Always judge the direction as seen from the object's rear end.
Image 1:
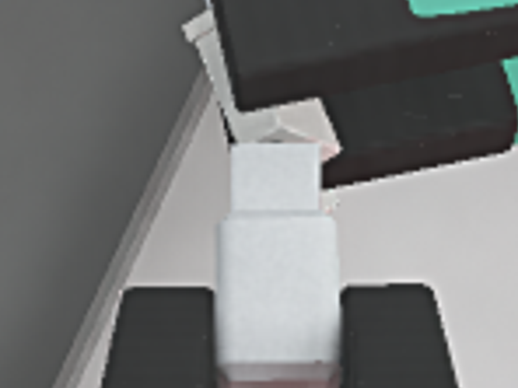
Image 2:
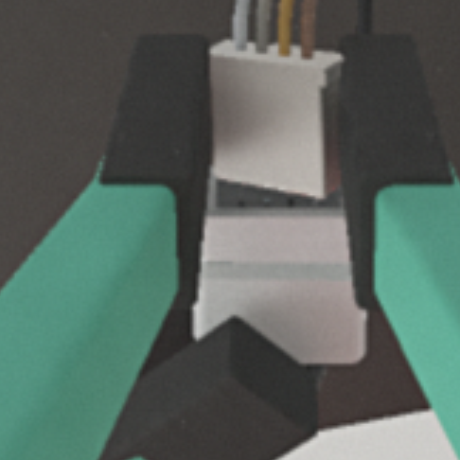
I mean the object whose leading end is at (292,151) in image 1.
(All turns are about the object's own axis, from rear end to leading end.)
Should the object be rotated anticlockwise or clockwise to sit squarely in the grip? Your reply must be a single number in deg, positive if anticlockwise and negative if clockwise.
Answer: +29.6

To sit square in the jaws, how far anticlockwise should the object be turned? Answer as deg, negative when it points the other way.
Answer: +29.6
